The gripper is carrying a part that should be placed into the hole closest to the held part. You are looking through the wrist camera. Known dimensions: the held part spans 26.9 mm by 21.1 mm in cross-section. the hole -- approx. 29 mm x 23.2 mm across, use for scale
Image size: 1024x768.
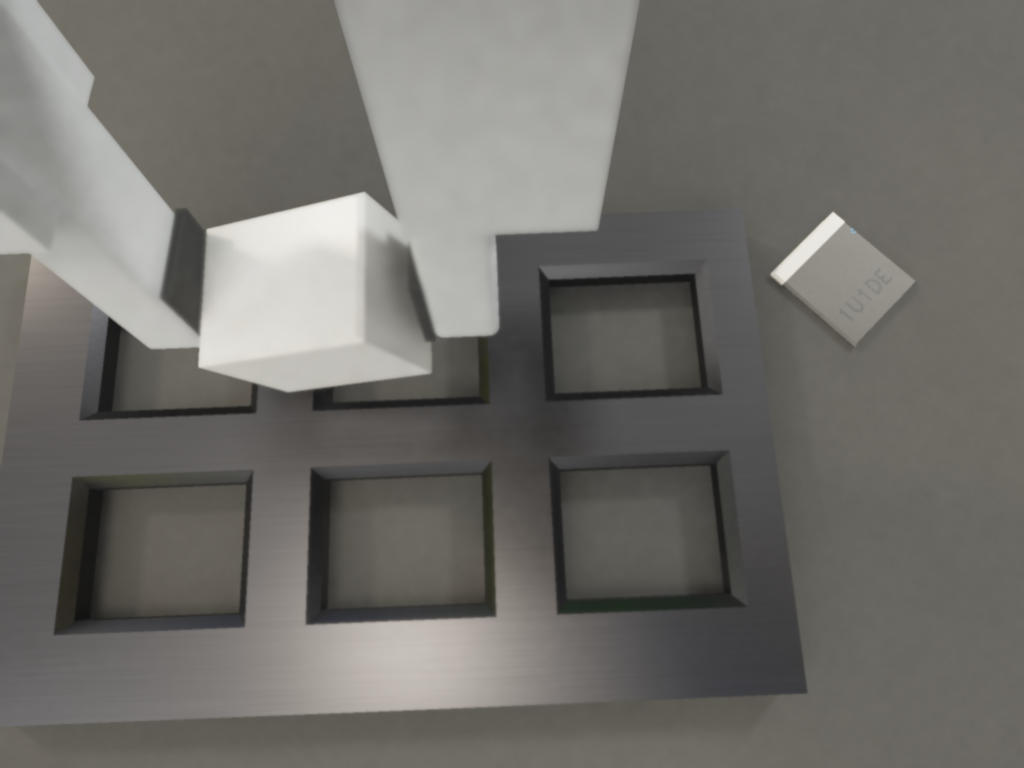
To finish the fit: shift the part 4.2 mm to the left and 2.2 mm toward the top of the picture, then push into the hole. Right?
No. That move goes the wrong way. Tilt the part's rear end 19° to the right and 2° toward the top of the picture, pivoting on its leading end. Shift the part 4.2 mm to the right and 2.2 mm toward the top of the picture. Then guide it straight in.
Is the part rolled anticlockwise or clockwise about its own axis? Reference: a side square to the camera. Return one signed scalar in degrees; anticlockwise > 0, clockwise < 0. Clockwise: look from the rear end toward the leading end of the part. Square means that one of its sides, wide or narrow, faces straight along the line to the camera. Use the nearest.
31
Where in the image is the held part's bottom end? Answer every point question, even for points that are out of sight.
[359, 322]
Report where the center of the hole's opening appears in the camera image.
[401, 337]
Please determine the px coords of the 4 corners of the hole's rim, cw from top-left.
[326, 284], [475, 278], [478, 394], [323, 400]
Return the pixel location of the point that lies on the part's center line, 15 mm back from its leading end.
[303, 293]
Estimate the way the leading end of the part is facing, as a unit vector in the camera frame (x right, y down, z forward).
[0.33, 0.19, 0.92]
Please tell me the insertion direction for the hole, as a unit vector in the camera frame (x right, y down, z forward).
[0.01, 0.24, 0.97]
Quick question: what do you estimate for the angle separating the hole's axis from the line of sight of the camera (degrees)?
20
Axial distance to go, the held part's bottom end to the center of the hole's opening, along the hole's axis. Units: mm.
15.5 mm
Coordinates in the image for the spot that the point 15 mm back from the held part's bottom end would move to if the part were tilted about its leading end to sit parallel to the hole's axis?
[335, 287]
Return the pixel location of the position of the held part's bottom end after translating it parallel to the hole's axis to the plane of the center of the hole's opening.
[378, 348]
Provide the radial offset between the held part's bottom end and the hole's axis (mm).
4.7
